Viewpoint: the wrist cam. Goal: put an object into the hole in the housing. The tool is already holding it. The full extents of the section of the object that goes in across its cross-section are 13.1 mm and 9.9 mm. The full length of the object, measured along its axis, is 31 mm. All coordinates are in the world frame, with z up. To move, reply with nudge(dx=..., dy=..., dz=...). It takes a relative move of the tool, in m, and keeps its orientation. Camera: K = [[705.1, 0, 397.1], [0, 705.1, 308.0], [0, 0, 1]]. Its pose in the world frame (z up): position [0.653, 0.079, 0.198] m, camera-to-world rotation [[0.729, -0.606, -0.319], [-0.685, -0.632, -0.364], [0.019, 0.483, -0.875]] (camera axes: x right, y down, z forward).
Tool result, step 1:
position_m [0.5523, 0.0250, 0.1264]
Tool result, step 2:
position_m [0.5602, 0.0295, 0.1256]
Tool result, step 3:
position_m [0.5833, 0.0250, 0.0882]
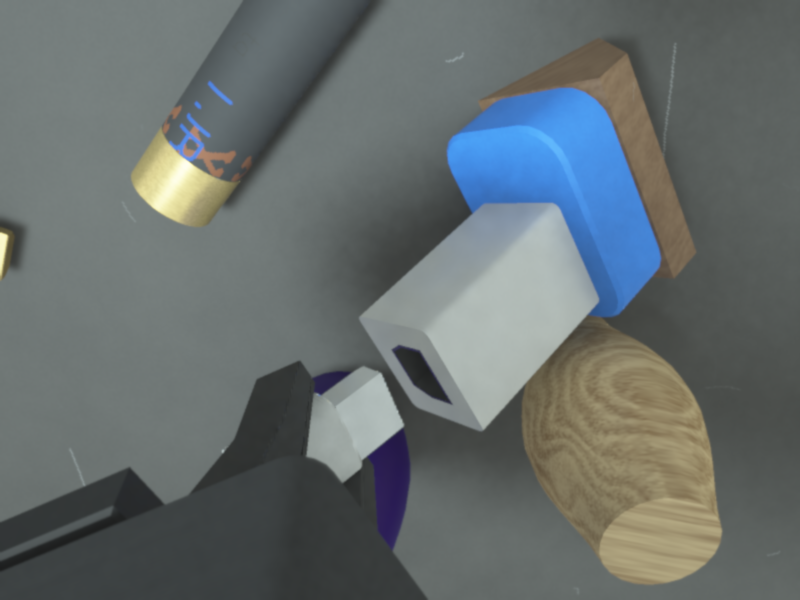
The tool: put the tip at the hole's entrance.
nudge(dx=0.0068, dy=-0.0050, dz=-0.0056)
